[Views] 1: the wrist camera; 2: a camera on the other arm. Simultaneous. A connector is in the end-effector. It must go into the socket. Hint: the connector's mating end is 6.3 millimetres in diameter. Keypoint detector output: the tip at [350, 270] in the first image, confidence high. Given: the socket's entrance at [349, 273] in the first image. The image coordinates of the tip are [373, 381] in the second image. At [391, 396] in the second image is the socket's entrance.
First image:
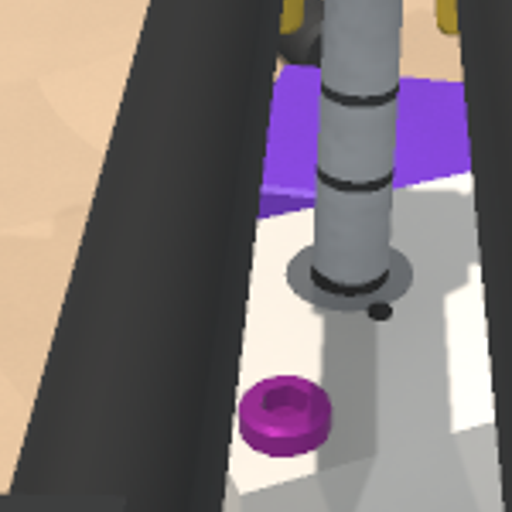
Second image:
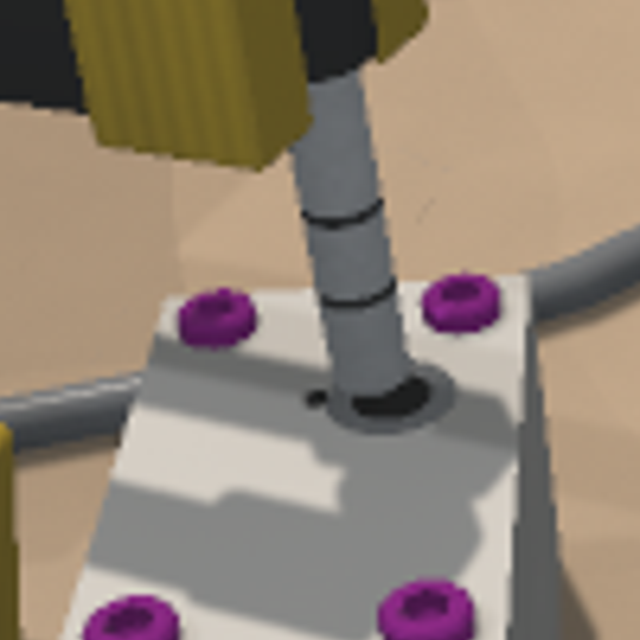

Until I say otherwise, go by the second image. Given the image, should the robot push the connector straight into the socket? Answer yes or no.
No. Move the connector 1.3 mm right and 0.8 mm to the near side. Then slide it straight in.
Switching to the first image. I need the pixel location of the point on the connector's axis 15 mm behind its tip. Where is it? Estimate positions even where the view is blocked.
[358, 105]
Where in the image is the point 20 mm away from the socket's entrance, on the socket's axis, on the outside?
[351, 54]
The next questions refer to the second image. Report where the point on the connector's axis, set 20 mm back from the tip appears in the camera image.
[334, 168]
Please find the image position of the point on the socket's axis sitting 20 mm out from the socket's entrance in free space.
[358, 180]
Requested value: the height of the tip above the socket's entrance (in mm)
1.2
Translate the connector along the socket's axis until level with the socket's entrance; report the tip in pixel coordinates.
[375, 393]
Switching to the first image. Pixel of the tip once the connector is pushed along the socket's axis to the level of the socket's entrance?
[349, 284]
